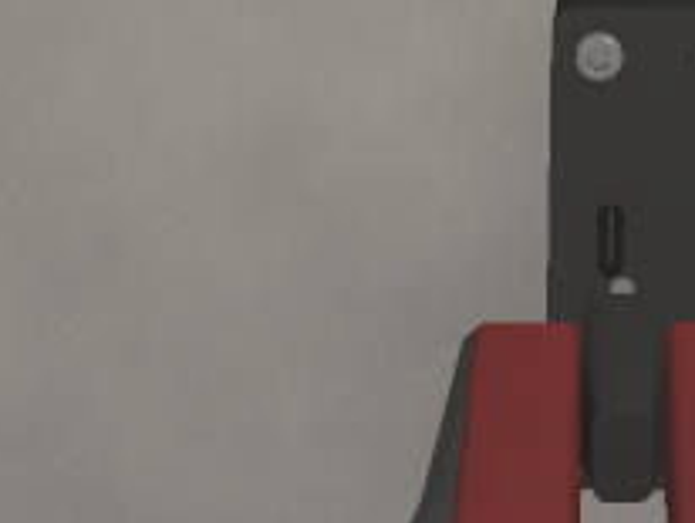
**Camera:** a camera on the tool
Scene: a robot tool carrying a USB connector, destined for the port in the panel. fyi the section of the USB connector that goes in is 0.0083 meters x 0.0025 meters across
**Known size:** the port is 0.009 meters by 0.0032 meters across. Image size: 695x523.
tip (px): (622, 314)
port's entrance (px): (610, 240)
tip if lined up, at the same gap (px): (609, 295)
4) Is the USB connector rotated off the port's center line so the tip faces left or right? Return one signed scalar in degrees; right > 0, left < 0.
0
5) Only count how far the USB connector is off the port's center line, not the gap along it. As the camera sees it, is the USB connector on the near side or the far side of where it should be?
the far side
